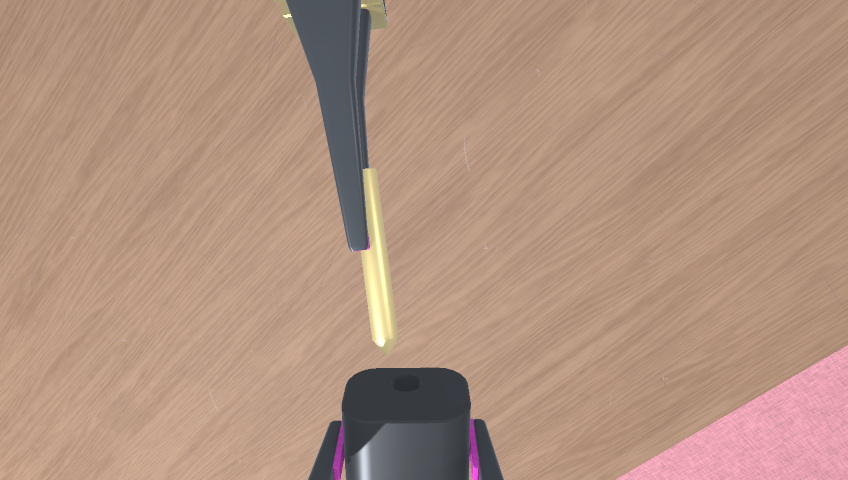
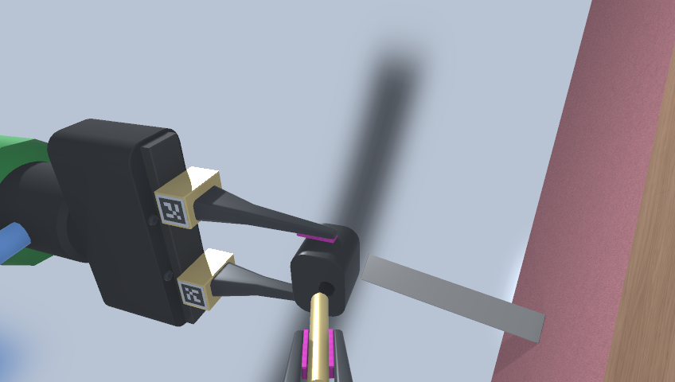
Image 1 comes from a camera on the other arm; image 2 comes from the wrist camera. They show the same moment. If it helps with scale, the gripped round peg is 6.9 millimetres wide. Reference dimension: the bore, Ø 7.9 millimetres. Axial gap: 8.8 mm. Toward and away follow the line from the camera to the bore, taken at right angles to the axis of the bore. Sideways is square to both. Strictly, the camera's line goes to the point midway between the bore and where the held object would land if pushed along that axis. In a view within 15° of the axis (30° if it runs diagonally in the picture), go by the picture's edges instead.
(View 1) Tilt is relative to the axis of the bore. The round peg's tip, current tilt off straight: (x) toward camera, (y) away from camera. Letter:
x
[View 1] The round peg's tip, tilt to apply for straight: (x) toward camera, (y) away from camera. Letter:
y
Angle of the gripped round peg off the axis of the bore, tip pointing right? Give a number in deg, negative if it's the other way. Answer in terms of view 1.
+6
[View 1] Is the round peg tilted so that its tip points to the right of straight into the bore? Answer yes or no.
yes
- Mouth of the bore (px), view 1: (406, 383)
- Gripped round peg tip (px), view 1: (387, 353)
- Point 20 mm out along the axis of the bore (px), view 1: (405, 314)
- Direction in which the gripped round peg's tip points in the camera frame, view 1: [0.13, 0.99, -0.01]
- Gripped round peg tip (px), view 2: (319, 294)
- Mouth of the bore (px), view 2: (326, 288)
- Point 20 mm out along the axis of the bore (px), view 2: (310, 322)
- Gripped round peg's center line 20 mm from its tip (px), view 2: (319, 326)
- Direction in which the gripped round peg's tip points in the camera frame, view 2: [-0.03, -0.37, 0.93]
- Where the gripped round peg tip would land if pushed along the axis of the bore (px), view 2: (326, 280)
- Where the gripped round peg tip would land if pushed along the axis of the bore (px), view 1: (388, 382)
